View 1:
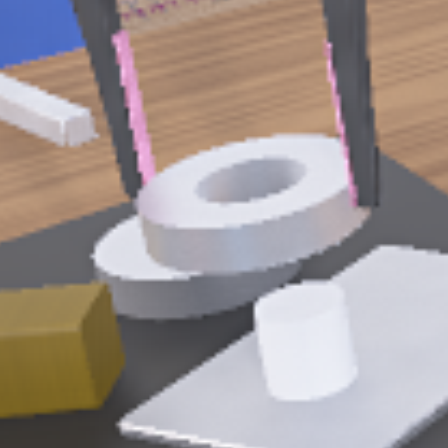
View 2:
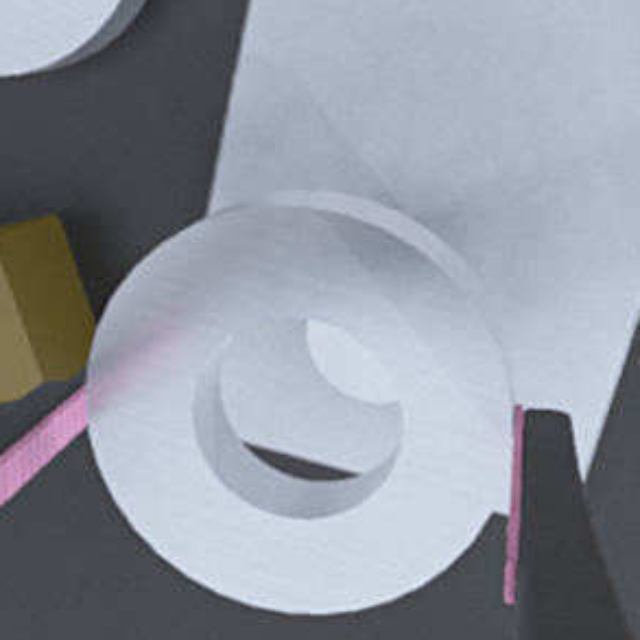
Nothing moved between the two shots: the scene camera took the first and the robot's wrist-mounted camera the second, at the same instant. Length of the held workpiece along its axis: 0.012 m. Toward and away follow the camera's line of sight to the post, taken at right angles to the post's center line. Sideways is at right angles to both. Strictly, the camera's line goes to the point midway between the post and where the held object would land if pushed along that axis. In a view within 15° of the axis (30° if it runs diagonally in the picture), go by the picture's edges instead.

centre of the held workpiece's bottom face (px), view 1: (260, 224)
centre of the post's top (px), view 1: (298, 302)
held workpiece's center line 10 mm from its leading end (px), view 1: (252, 187)
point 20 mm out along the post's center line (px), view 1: (284, 229)
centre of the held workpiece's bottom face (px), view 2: (317, 390)
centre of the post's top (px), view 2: (378, 334)
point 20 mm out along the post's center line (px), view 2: (357, 375)
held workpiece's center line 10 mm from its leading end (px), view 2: (300, 415)
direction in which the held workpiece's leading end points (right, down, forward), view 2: [0.07, -0.33, 0.94]
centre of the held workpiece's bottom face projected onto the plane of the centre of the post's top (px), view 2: (344, 344)
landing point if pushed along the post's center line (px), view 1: (276, 305)

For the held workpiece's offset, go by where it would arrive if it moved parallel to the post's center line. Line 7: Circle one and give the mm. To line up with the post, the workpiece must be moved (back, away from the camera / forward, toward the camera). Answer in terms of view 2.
Forward, toward the camera, 3.8 mm

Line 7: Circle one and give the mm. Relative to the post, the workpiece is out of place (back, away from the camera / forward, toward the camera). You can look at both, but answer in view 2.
Back, away from the camera, 3.8 mm

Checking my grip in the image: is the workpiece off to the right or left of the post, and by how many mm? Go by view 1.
Left, 5.1 mm

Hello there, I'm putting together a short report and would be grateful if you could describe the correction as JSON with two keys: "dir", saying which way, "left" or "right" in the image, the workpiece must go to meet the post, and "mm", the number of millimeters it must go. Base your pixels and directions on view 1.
{"dir": "right", "mm": 5.1}
